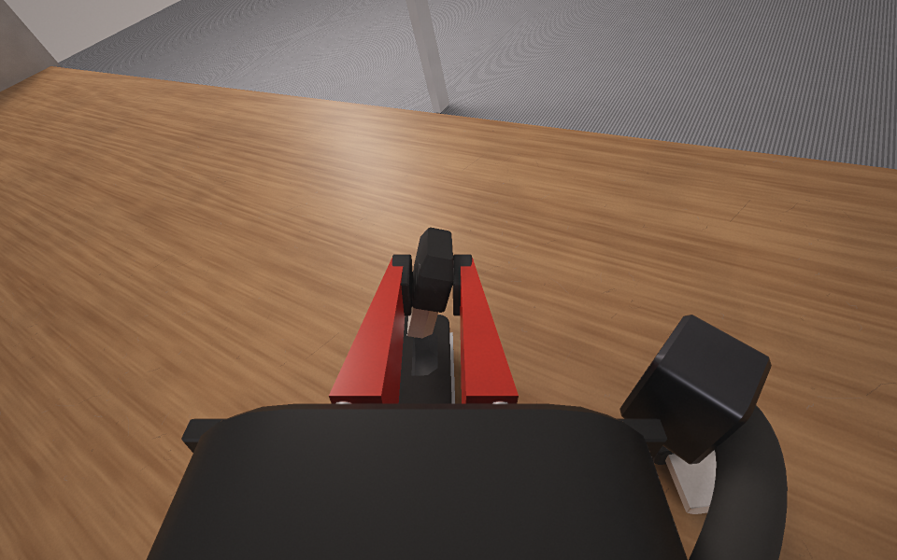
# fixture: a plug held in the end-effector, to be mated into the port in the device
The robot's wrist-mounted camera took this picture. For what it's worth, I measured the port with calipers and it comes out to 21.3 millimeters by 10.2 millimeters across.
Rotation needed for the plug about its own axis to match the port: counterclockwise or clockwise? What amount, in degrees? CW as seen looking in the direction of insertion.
Counterclockwise, 1°
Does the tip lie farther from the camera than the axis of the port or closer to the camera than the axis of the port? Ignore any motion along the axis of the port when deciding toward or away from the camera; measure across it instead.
Farther
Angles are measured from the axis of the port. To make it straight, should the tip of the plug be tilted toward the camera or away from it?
The tip should be tilted 12° away from the camera.
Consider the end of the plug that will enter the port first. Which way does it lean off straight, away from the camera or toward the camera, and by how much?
Toward the camera, 12°
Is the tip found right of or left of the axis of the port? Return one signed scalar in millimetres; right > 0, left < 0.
-1.0
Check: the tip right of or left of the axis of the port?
Left
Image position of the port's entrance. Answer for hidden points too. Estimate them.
(425, 351)
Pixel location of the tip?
(420, 319)
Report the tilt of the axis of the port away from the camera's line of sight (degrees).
32°
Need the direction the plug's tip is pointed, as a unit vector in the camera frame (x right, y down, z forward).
[-0.22, 0.79, 0.58]
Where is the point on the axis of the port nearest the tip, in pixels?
(424, 337)
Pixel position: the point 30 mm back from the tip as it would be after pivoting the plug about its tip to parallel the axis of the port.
(416, 268)
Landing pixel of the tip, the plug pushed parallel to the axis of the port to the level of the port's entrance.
(421, 334)
